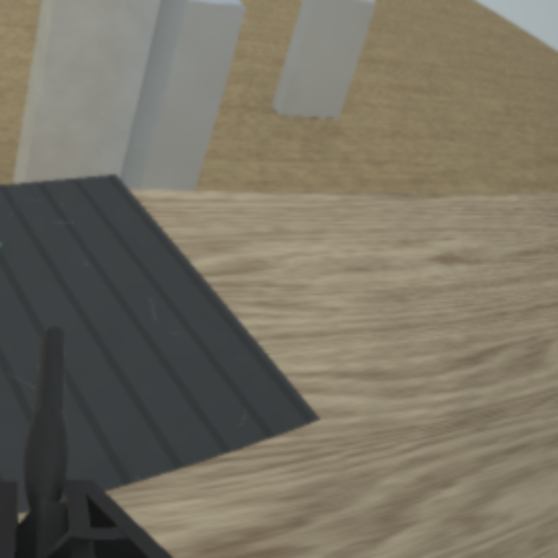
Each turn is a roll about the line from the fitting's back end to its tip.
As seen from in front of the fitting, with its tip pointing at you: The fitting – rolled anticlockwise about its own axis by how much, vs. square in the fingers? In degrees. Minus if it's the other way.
18
